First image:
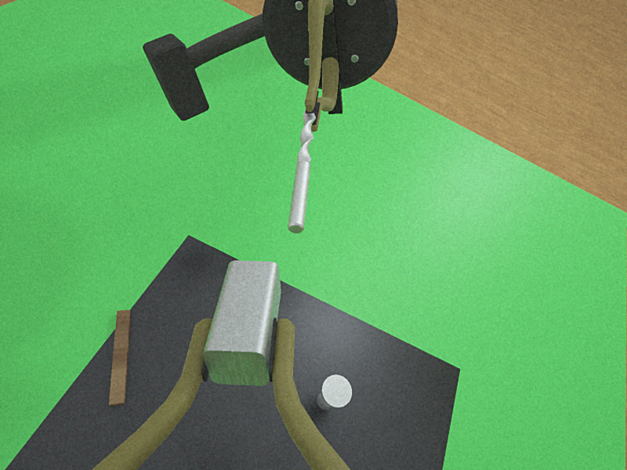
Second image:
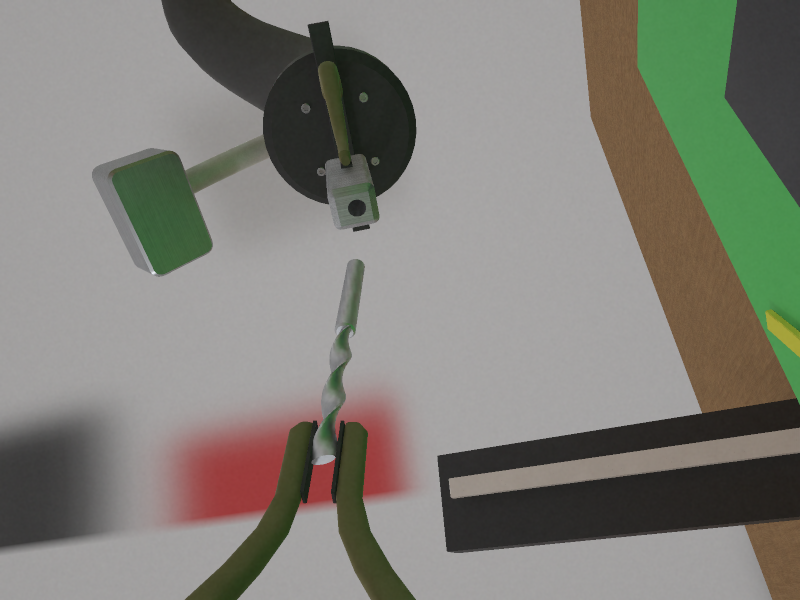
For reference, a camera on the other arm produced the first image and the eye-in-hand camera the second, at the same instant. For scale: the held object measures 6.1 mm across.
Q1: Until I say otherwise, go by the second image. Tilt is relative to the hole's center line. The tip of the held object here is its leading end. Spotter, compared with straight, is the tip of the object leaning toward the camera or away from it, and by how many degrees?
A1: Toward the camera, 2°
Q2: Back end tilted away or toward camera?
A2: away
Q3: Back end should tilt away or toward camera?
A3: toward
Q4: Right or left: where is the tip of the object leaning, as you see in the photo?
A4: right
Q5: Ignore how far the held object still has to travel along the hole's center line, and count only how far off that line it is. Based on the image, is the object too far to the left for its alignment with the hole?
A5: Yes
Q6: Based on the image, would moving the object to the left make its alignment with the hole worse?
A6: Yes
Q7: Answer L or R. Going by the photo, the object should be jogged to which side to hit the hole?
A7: R
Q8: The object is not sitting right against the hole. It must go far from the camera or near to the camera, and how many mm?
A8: Near to the camera, by 12.0 mm.
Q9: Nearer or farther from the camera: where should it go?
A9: nearer
